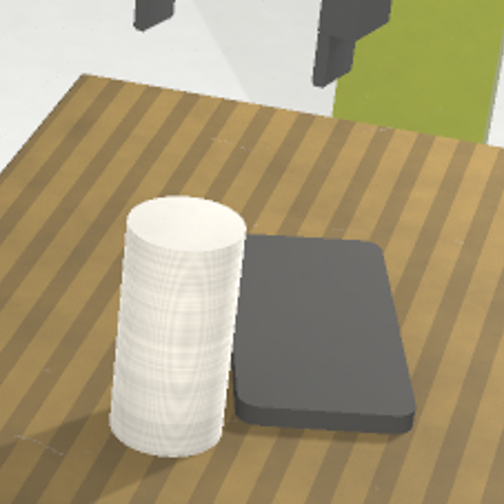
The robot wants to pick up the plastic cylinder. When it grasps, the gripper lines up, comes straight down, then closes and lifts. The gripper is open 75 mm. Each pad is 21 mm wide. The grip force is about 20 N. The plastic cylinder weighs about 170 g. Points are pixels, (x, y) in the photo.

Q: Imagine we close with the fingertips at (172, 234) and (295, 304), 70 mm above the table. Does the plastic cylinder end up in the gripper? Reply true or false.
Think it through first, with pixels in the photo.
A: Way in: clear.
The fingers overlap it by 30 mm from their tips.
They meet a corner or a slope.
That's too steep for friction to hold.
Answer: false
